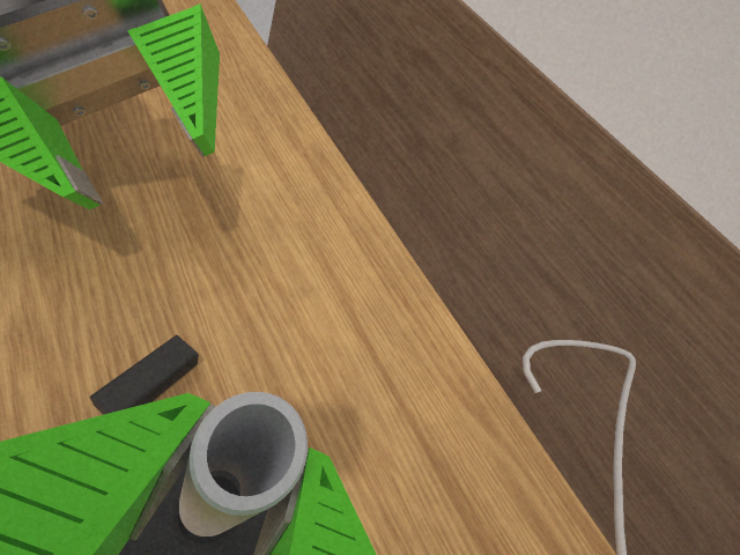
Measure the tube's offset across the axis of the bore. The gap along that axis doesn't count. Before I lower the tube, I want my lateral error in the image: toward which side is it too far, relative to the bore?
The left.

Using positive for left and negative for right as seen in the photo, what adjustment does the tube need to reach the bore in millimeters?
-1 mm
